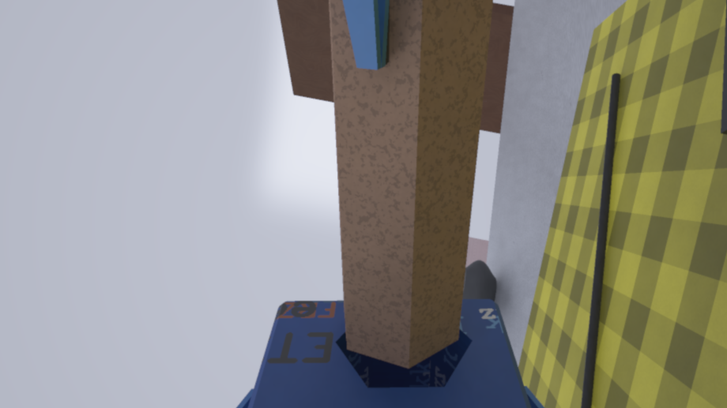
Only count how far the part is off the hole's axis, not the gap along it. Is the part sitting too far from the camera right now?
Yes

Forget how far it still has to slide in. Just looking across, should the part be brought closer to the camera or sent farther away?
closer

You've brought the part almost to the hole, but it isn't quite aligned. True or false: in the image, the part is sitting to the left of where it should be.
True

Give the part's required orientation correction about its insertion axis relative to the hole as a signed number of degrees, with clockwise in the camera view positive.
-23.0°

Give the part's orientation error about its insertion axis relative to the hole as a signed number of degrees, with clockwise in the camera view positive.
23.0°

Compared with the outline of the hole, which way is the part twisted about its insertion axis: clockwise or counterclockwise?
It's twisted clockwise.
